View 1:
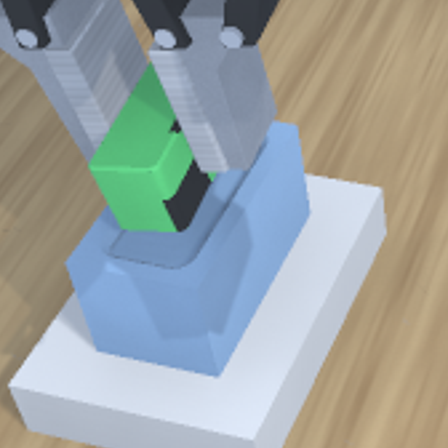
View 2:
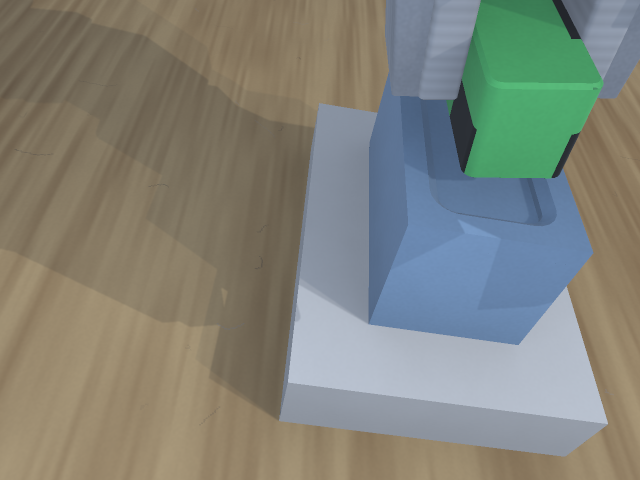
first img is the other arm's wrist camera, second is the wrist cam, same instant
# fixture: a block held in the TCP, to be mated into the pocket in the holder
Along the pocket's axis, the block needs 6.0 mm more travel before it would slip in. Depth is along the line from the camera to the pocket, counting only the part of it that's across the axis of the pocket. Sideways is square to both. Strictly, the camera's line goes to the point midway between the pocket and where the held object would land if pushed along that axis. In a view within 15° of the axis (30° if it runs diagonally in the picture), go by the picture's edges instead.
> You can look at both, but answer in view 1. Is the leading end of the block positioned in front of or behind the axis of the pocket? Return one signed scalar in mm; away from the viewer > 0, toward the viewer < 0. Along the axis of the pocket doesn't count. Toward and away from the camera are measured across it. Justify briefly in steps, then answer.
View 1: bottom at [188, 164], pocket at [187, 190]
View 2: bottom at [488, 98], pocket at [478, 129]
Let g be the gap along the axis, d the offset away from view 1's camera, and s the offset to the right in view 1
s ≈ 1.6 mm
In view 1 it looks 5.9 mm out along the axis: 0.77 g + 0.64 d = 5.9
In view 2 it looks -0.7 mm across the axis (right is positive): -0.82 d + 0.58 s = -0.7
Solving: g = 6.0 mm, d = 2.0 mm
Answer: 2.0

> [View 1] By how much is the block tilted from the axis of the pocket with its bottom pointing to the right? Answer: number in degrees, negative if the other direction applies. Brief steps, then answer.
Bottom at [188, 164]
20 mm back along its center line: [159, 100]
If it were straight, that would be at [173, 98]
The difference has a component of 13.7 px to the left
At about 4.42 px/mm, that's 13.7 / 4.42 = 3.1 mm
Its top leans asin(3.1 / 20) = 9° that way, so its bottom points to the right
Answer: 9

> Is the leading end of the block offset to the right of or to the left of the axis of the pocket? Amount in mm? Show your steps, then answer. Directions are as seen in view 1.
Bottom at [188, 164], pocket at [187, 190]
Gap along the axis ≈ 6.0 mm
Pushed straight in, it lands at [193, 183]
Its miss has a component of 6.6 px to the right
Scale that way ≈ 4.16 px/mm
Offset = 6.6 / 4.16 = 1.6 mm
Answer: 1.6 mm right

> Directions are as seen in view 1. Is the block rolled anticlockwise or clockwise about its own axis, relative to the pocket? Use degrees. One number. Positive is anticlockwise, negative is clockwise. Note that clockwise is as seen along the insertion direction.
3
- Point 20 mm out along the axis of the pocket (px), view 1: [172, 125]
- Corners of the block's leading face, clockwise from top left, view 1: [191, 103], [250, 104], [185, 232], [121, 229]
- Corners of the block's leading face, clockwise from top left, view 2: [434, 36], [506, 37], [557, 178], [464, 177]
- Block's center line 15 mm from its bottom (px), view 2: [508, 31]
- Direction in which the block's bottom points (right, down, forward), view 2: [0.00, 0.62, 0.78]
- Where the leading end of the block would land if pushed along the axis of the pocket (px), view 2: [477, 122]

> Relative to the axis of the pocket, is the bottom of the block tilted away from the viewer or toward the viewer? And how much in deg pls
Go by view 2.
7° away

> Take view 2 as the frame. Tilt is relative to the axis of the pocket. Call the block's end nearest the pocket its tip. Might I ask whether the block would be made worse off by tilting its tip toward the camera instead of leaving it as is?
No
